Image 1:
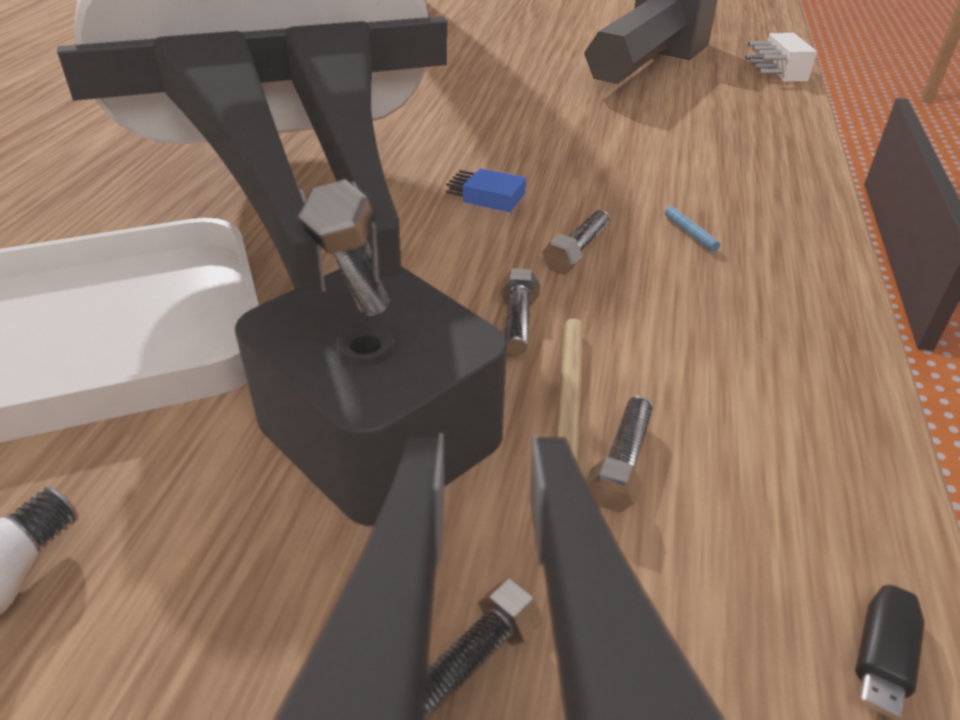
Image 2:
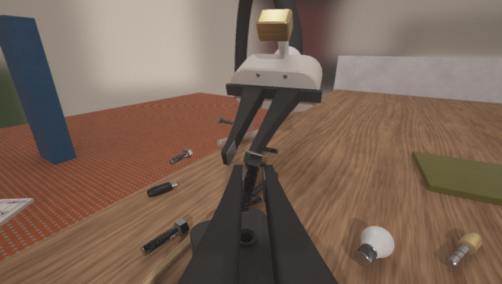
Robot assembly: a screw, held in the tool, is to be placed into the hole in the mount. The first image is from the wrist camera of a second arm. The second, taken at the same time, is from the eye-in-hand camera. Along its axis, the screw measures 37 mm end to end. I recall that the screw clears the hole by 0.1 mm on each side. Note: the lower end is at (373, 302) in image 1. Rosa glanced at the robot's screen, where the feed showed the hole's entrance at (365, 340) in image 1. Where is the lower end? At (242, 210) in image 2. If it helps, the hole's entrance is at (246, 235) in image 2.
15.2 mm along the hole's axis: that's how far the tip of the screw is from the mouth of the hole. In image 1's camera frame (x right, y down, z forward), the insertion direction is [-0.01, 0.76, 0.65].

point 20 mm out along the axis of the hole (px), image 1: (358, 276)
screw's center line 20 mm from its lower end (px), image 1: (353, 254)
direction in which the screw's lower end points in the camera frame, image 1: [0.10, 0.46, 0.88]
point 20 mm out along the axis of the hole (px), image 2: (246, 209)
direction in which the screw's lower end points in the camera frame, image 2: [-0.24, 0.97, 0.05]
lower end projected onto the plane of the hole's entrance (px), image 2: (242, 229)
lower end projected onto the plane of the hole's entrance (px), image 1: (378, 350)

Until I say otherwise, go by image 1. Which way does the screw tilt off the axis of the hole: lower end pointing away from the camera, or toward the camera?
away

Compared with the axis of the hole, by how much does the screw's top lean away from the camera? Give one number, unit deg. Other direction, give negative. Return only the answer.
-20.6

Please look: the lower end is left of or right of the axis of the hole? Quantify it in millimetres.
3.1 mm right

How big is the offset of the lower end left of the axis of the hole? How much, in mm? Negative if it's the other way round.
-3.1

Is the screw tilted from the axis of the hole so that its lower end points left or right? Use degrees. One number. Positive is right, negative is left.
+10.2

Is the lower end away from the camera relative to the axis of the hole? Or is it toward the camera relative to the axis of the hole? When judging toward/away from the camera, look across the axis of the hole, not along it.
toward

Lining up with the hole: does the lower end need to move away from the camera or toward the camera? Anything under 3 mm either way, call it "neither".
away

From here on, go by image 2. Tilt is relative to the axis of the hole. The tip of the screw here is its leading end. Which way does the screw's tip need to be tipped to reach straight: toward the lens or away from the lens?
Away from the lens, by 18.4°.

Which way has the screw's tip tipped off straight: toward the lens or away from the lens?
Toward the lens, by 18.4°.

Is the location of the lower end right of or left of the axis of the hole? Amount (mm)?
2.2 mm left

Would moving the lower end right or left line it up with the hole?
right
